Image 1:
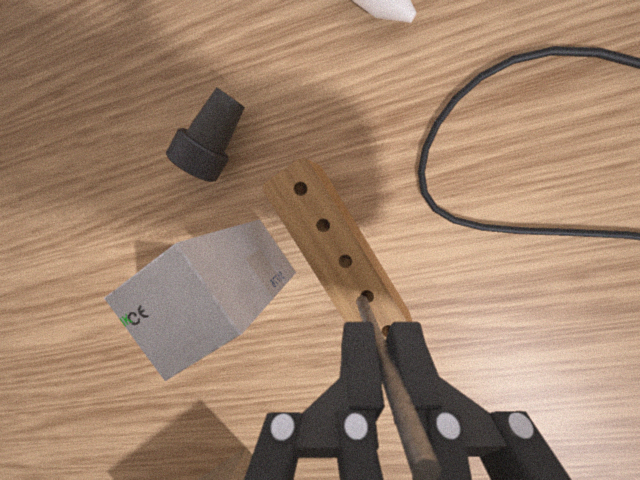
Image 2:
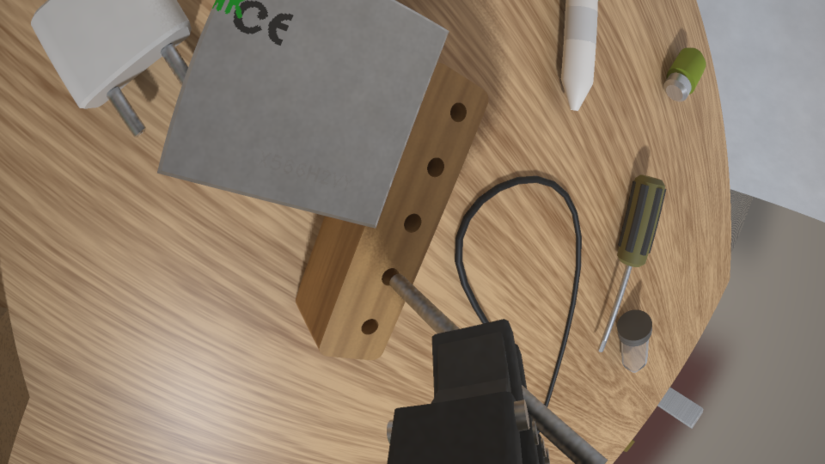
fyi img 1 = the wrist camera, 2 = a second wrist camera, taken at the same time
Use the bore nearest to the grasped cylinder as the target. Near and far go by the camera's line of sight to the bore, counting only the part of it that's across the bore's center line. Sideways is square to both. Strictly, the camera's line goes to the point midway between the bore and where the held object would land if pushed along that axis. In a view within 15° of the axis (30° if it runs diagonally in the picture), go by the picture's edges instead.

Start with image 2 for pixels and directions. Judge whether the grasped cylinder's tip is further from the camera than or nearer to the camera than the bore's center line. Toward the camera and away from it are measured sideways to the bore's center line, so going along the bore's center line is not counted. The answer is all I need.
Nearer

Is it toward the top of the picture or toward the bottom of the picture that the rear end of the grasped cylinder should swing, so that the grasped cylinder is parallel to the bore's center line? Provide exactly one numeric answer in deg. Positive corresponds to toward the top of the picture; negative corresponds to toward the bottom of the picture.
1

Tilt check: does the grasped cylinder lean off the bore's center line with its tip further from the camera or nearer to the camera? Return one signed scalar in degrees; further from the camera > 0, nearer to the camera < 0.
-10

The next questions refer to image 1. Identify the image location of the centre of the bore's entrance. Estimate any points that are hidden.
(367, 296)

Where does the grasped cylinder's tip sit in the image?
(361, 301)

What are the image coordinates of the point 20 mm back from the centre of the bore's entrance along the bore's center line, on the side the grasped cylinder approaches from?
(366, 317)

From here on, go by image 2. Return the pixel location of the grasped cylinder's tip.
(396, 280)

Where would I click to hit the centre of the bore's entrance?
(390, 277)

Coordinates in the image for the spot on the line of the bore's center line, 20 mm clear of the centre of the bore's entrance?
(424, 309)

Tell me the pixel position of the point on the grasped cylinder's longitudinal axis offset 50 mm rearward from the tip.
(524, 402)

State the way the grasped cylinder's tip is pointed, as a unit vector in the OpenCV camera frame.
[-0.55, -0.42, 0.72]

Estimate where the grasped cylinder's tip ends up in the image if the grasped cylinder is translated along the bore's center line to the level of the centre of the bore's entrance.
(387, 272)

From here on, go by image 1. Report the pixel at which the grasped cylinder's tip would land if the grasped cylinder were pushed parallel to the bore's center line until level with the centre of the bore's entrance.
(362, 295)
